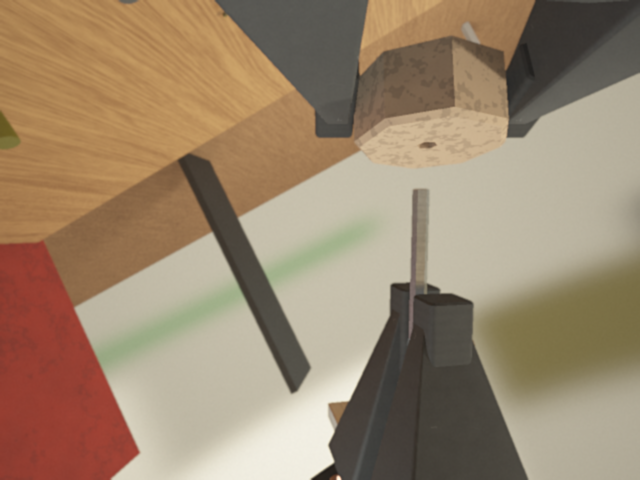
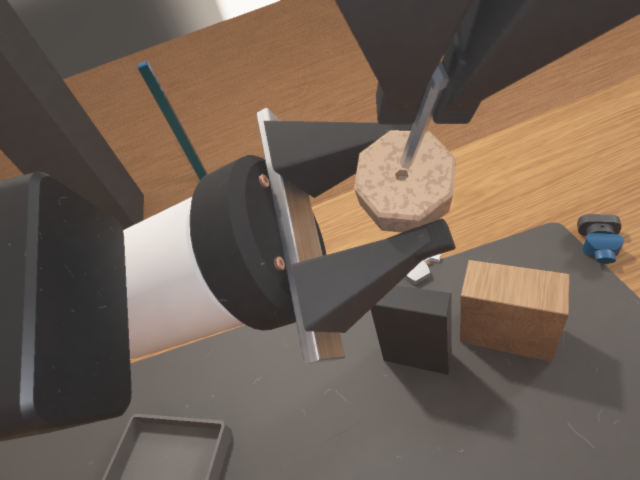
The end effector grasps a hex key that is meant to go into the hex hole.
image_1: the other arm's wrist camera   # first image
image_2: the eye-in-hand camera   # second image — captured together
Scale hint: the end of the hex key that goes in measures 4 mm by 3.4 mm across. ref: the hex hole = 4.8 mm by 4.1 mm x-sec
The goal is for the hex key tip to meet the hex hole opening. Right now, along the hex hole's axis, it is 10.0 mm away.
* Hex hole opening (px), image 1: (427, 145)
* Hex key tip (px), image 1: (421, 188)
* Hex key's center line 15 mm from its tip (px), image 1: (419, 253)
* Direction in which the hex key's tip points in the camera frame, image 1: [0.00, -1.00, -0.08]
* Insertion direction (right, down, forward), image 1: [0.00, -0.99, 0.13]
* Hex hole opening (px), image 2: (401, 175)
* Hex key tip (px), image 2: (405, 164)
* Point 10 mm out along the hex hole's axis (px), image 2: (400, 161)
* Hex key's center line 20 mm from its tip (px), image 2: (420, 125)
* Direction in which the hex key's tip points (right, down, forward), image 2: [0.01, 0.34, 0.94]
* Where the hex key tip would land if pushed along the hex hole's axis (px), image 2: (406, 177)
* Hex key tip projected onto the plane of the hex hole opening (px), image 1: (419, 147)
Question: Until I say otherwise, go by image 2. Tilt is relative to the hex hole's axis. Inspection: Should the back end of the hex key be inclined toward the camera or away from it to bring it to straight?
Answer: The back end should be inclined 3° toward the camera.
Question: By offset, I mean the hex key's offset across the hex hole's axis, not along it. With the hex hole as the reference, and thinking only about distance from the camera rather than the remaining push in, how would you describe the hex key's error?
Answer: Closer to the camera than the target
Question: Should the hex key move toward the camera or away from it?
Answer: away
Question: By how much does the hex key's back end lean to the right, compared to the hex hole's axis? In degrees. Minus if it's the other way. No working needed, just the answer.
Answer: 12
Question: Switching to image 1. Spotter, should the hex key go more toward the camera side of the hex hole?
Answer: Yes
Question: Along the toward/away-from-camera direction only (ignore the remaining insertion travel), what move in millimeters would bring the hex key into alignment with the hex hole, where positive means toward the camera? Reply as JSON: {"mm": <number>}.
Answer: {"mm": 1}
